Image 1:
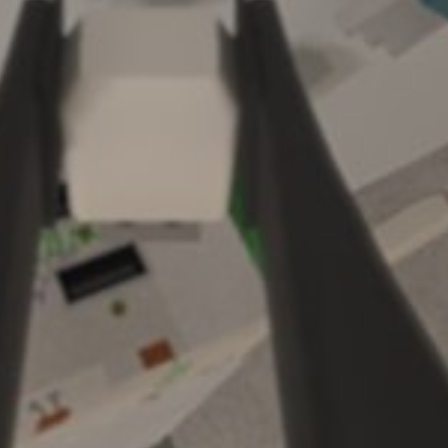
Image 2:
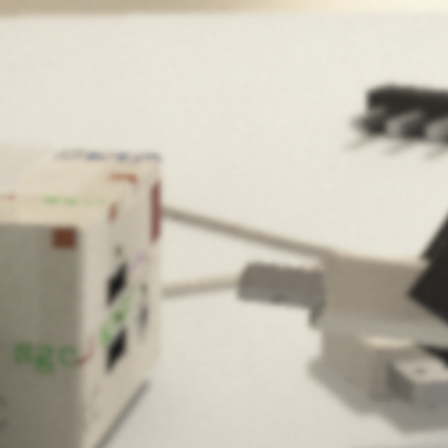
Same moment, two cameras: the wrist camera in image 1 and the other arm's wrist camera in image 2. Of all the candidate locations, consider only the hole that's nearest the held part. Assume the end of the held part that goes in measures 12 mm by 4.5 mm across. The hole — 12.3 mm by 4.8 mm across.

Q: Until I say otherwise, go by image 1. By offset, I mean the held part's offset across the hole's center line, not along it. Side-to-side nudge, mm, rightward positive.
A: -0.7 mm
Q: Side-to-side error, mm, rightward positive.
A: 0.7 mm
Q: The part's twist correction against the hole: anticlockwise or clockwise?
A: The twist correction is anticlockwise.
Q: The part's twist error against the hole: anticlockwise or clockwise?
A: The twist error is clockwise.
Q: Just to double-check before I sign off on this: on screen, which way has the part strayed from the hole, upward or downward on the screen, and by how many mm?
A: Downward, 1.7 mm
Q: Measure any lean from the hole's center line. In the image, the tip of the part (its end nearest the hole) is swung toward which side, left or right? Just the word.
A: right
